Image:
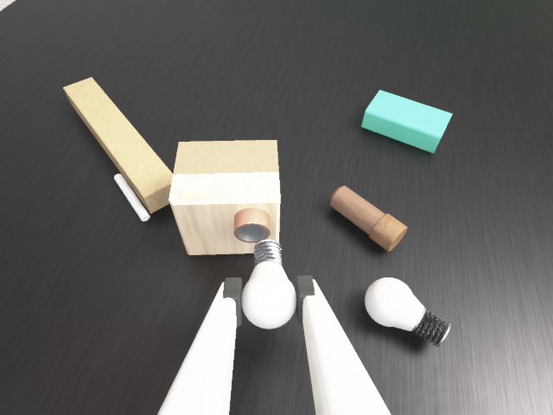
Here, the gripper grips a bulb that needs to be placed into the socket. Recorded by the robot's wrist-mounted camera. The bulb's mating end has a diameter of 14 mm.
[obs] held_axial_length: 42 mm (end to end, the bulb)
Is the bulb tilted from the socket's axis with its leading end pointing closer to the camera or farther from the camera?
farther
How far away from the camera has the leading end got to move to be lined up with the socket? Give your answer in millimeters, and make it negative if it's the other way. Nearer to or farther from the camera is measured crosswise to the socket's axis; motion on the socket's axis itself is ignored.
-2.4
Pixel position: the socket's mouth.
[252, 233]
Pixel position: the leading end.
[267, 247]
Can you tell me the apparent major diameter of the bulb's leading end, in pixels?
27
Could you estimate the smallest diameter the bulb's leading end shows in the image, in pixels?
16
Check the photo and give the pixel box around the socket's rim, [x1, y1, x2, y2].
[237, 224, 266, 241]
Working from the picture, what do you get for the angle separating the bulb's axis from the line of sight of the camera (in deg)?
52.4
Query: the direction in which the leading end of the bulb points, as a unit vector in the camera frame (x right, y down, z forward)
[-0.04, -0.72, 0.69]
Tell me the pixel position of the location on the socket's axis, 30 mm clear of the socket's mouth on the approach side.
[252, 288]
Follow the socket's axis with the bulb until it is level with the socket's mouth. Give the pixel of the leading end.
[267, 235]
